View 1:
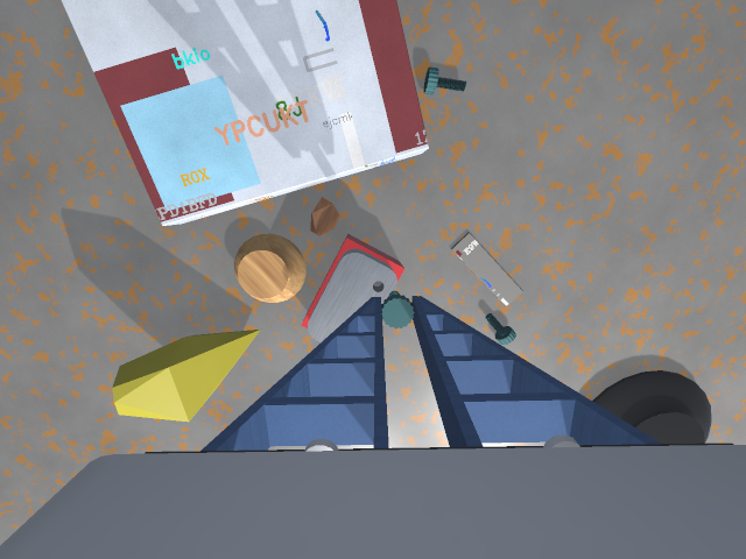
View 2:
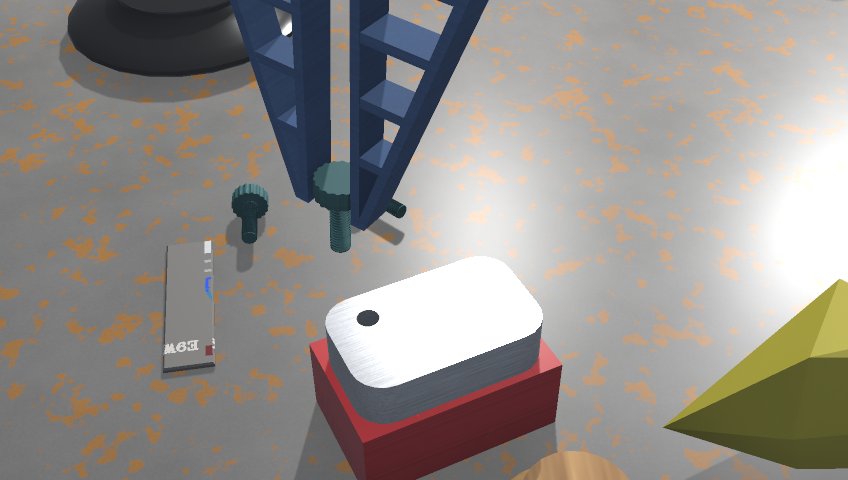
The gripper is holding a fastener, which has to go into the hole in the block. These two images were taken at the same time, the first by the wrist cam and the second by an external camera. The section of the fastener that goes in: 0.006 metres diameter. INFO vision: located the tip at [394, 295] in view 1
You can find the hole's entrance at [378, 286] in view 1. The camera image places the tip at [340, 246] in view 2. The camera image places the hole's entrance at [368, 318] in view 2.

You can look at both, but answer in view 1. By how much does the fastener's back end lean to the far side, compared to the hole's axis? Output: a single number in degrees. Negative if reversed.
0

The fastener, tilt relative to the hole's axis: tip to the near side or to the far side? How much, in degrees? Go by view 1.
0°

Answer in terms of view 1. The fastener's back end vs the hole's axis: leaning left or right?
left

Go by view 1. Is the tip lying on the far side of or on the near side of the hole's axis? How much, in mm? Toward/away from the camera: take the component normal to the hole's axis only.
near side, 0.2 mm
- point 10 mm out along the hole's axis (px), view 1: [379, 291]
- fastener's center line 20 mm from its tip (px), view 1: [397, 309]
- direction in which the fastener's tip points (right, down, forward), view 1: [0.01, -0.26, 0.97]
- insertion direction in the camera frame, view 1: [-0.05, -0.24, 0.97]
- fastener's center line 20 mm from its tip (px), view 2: [340, 191]
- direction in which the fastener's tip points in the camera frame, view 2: [-0.06, 0.73, 0.68]
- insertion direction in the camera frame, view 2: [0.01, 0.74, 0.67]
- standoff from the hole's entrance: 27.2 mm
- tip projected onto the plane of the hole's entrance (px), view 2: [346, 313]
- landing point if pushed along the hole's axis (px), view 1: [389, 282]

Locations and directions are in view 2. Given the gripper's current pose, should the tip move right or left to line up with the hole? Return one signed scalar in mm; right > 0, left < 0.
6.3
